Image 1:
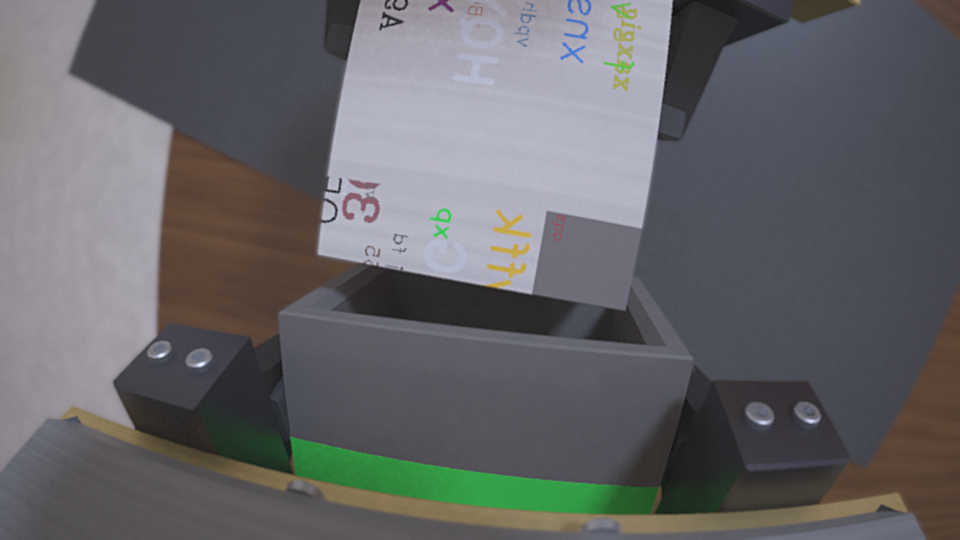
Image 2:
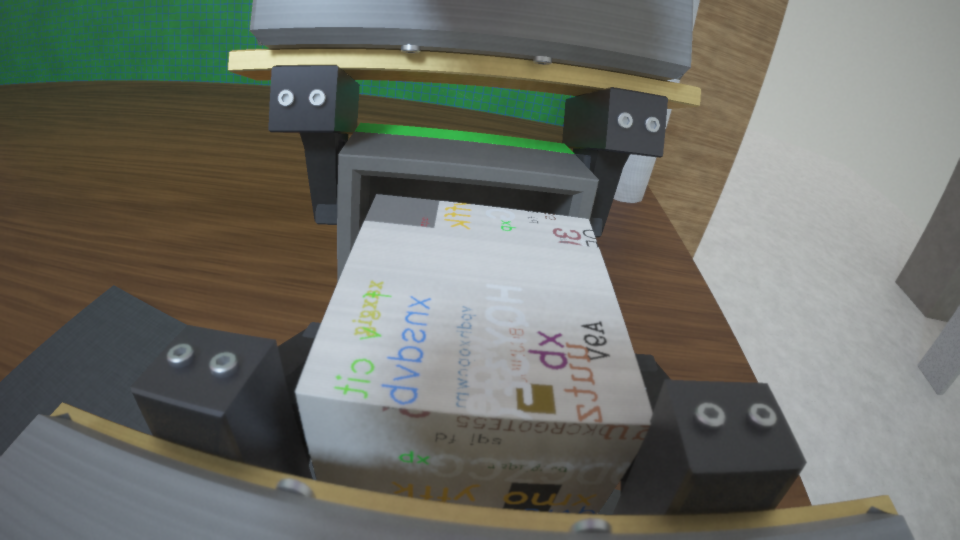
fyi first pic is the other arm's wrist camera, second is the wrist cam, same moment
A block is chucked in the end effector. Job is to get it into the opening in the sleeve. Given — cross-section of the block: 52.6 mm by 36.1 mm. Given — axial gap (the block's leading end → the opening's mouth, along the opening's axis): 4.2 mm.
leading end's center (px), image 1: (478, 268)
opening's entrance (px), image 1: (494, 291)
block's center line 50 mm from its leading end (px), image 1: (519, 24)
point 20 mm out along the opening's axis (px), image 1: (502, 190)
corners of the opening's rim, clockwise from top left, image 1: (322, 305), (391, 257), (619, 280), (652, 341)
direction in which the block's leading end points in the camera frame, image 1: [-0.16, 0.98, 0.15]
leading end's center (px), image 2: (474, 266)
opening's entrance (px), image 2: (460, 255)
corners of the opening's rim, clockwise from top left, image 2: (359, 177), (574, 197), (546, 320), (357, 307)
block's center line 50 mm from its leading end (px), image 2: (469, 419)
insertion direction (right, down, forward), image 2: [-0.08, -0.49, 0.87]
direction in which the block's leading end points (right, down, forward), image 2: [0.01, -0.57, 0.82]
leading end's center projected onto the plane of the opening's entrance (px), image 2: (473, 259)
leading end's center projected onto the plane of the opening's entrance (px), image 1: (477, 288)
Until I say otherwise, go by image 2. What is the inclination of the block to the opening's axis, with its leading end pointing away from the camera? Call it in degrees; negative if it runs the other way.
-5
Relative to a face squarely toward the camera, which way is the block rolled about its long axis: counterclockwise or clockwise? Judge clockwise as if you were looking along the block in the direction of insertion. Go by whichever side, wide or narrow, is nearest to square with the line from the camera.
clockwise
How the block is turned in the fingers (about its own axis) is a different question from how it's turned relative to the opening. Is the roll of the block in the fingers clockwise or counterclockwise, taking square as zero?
clockwise
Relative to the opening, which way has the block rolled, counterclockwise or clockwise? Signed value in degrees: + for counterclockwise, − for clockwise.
+1
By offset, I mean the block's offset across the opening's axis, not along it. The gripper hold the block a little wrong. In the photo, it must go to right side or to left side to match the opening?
Left side
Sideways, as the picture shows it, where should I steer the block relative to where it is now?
Further left
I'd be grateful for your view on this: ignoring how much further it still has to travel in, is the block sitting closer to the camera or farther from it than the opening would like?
farther
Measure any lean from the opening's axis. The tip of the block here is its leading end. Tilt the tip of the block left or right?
Left
